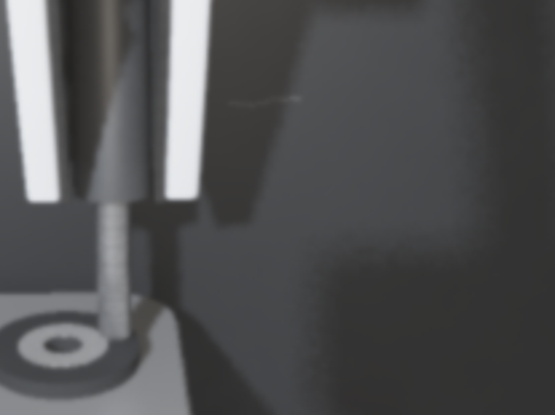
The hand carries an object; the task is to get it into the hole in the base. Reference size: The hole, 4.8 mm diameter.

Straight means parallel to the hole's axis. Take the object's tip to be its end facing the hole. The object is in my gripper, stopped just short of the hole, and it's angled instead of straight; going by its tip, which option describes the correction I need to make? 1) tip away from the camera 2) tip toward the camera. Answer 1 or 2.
1

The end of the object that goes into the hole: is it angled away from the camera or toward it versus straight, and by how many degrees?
Toward the camera, 5°

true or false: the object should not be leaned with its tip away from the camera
false

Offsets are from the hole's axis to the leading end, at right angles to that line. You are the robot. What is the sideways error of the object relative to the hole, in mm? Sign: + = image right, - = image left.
+6.3 mm
